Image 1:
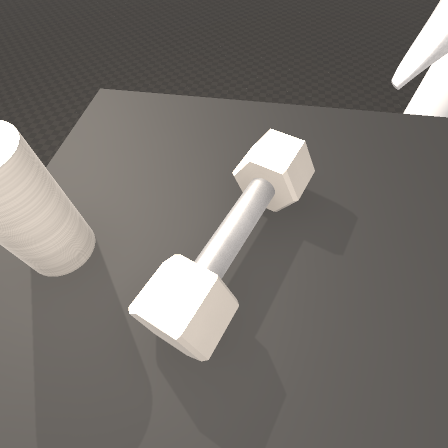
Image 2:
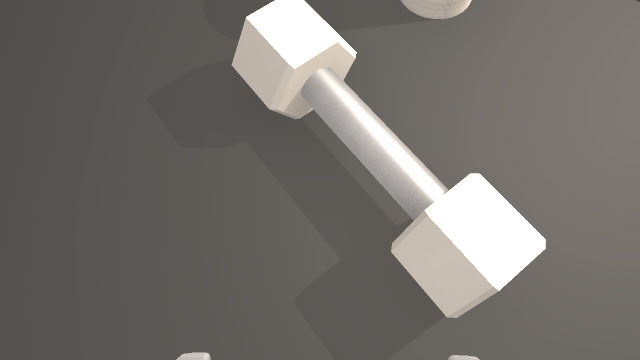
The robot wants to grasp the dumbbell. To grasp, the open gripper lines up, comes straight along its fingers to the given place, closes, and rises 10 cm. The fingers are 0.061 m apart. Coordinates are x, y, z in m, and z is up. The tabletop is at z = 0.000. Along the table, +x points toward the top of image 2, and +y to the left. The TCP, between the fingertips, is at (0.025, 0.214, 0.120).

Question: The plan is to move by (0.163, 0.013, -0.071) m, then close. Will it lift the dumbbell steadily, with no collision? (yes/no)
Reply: no

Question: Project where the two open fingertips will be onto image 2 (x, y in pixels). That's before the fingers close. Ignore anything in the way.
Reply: (248, 41) and (356, 41)

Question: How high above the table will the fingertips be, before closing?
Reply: 0.049 m

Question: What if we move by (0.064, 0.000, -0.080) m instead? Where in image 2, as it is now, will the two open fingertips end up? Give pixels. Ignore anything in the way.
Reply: (264, 214) and (388, 215)

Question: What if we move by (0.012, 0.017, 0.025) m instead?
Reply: (108, 299) and (394, 302)

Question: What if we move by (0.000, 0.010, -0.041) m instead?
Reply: (211, 356) and (387, 358)

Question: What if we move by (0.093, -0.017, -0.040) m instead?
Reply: (293, 123) and (436, 123)
